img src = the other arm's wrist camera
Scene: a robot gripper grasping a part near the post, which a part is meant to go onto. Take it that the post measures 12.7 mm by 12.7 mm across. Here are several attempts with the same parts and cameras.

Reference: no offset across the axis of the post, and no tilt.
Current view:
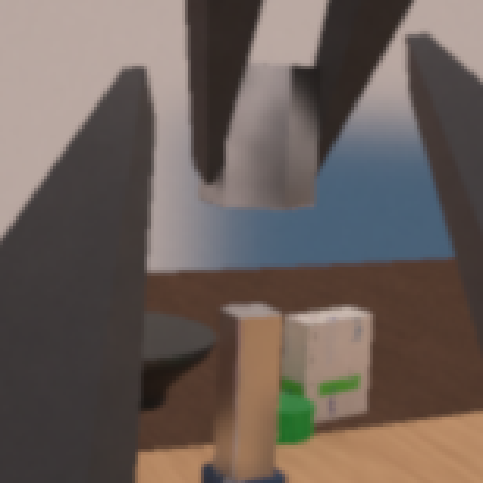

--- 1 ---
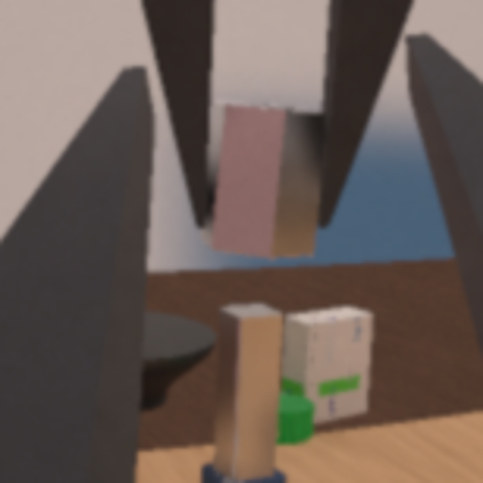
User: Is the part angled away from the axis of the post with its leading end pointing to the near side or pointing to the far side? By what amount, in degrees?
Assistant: 0°

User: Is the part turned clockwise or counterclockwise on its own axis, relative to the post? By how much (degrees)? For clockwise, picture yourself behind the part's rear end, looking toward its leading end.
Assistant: 14° clockwise

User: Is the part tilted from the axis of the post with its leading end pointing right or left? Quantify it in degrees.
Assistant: 3° left
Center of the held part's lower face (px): (255, 247)
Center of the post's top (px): (251, 310)
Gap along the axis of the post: 18.0 mm

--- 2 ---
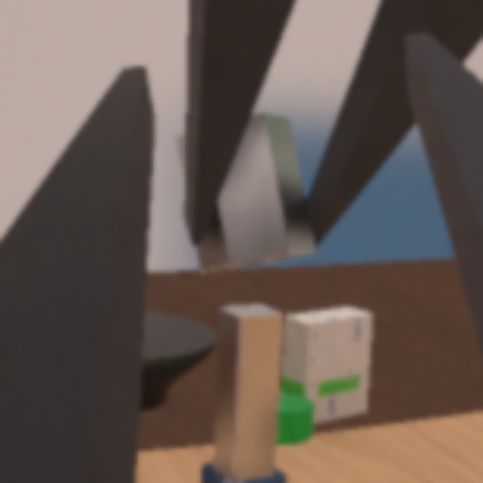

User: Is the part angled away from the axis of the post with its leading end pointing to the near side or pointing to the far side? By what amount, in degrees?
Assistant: 13° to the near side

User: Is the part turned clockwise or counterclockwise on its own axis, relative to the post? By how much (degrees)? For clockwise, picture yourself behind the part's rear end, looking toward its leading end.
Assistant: 5° counterclockwise

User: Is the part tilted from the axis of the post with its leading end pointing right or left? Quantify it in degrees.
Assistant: 13° right
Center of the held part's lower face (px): (258, 262)
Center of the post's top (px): (251, 310)
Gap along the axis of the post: 13.5 mm

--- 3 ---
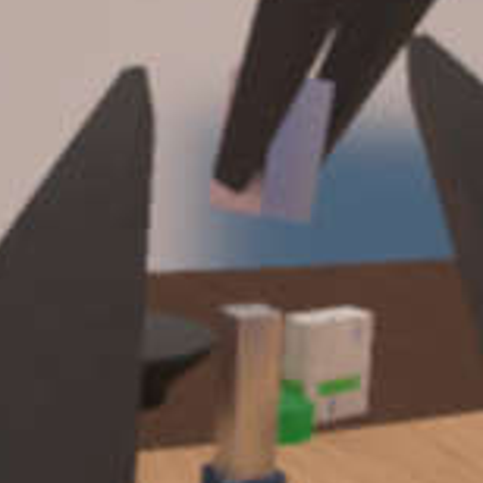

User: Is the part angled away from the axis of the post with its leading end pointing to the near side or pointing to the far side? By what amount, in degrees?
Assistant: 4° to the near side

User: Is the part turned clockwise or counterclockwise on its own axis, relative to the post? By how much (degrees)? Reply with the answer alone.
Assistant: 30° counterclockwise

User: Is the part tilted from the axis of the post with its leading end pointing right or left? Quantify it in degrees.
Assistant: 8° left
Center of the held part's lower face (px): (259, 211)
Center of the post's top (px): (251, 310)
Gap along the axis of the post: 26.0 mm

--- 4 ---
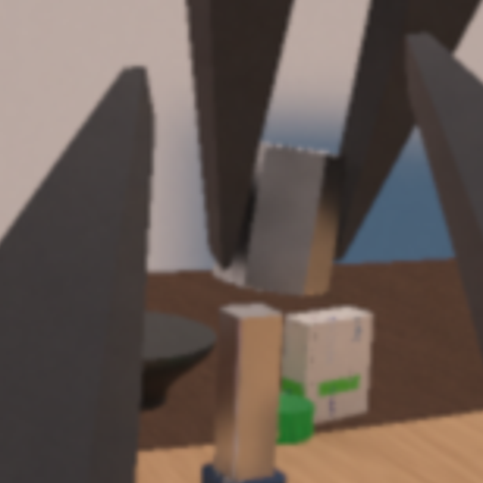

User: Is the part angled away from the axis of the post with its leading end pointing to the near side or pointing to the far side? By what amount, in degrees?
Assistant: 3° to the near side

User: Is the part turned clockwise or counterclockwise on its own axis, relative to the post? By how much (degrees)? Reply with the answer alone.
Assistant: 5° counterclockwise

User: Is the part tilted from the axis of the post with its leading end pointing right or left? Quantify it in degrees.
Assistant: 6° left
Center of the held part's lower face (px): (270, 284)
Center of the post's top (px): (251, 310)
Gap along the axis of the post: 7.7 mm

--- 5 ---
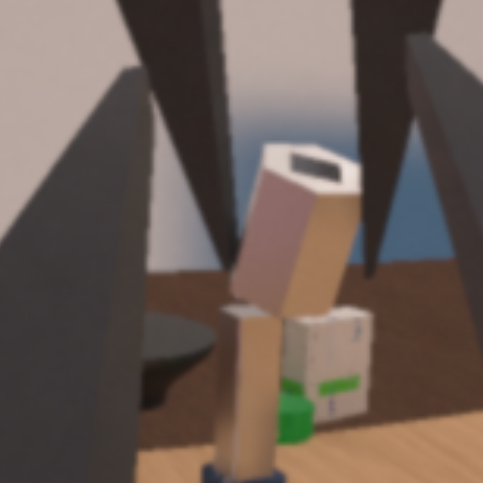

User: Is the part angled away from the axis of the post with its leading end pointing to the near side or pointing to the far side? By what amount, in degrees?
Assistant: 17° to the far side

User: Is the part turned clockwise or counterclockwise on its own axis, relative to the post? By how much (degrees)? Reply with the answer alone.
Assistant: 27° clockwise

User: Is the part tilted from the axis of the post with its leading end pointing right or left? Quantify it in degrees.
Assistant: 12° left
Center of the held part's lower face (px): (279, 291)
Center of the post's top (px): (251, 310)
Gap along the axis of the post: 5.9 mm

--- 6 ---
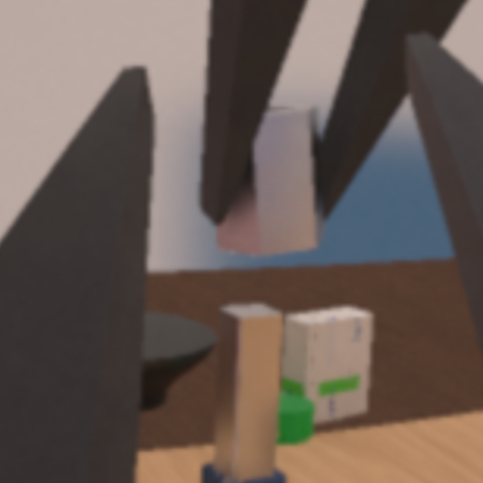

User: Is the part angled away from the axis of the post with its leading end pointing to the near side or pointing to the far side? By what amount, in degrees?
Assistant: 4° to the far side

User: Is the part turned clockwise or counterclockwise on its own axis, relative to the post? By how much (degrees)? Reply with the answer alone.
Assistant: 21° counterclockwise

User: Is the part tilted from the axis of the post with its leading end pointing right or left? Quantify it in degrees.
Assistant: 6° right
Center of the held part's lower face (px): (271, 242)
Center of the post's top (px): (251, 310)
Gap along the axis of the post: 17.1 mm
